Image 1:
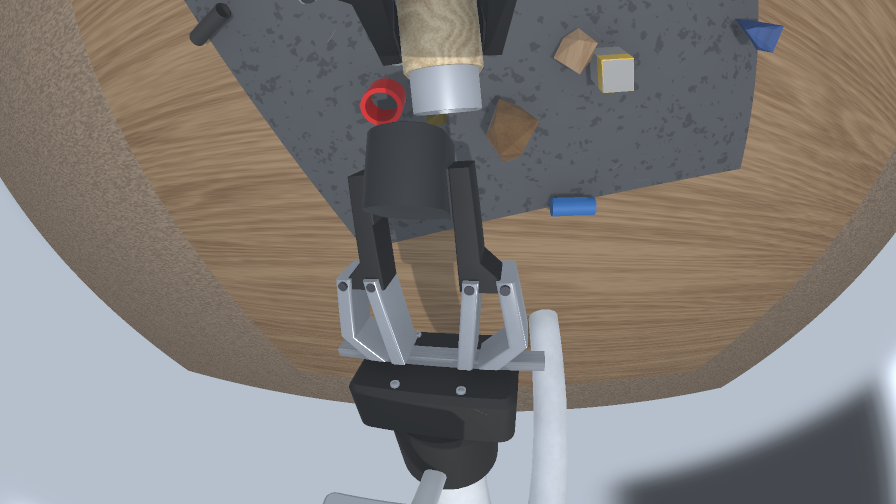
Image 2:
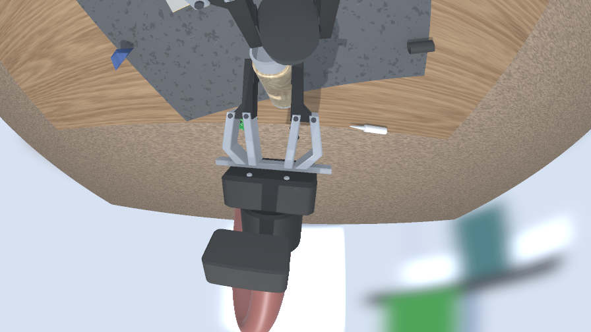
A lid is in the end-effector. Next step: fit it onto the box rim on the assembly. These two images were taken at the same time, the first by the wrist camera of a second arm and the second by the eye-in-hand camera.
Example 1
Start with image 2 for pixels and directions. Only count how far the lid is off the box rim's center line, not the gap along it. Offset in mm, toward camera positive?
5 mm
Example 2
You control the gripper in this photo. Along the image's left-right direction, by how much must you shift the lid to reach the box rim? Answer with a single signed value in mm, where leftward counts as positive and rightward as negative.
+15 mm
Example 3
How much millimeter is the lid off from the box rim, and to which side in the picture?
15 mm to the right
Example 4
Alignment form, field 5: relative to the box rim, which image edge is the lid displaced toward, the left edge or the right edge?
Right edge
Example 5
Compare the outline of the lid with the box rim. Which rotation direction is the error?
Counterclockwise
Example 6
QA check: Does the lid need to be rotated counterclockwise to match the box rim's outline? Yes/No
No
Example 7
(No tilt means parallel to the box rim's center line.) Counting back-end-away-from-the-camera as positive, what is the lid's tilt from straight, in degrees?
-23 degrees
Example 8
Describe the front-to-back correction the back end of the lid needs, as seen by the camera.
Leaning away from the camera
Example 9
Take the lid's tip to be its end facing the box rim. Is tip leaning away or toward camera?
away
